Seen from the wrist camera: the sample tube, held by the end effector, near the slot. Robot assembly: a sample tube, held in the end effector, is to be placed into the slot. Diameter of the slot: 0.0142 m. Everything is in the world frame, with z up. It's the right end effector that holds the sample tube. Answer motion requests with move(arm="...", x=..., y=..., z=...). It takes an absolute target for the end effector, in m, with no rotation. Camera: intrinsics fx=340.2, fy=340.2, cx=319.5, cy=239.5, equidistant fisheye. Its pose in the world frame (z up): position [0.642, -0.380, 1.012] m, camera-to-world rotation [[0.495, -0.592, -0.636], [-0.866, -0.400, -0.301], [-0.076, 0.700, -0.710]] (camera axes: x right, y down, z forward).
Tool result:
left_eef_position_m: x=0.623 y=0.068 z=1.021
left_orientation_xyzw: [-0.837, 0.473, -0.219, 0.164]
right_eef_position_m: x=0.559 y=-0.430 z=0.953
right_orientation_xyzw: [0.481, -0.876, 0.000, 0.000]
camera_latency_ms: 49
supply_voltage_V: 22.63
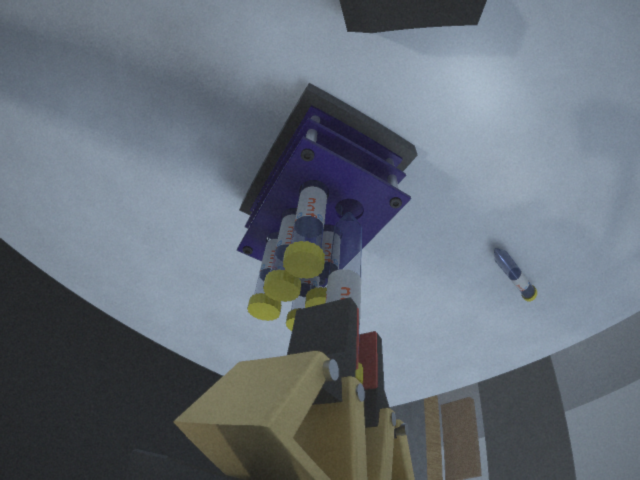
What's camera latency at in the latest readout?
49 ms
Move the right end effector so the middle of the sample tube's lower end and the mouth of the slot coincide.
move(arm="right", x=0.556, y=-0.432, z=0.945)
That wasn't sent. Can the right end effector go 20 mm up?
move(arm="right", x=0.559, y=-0.430, z=0.973)
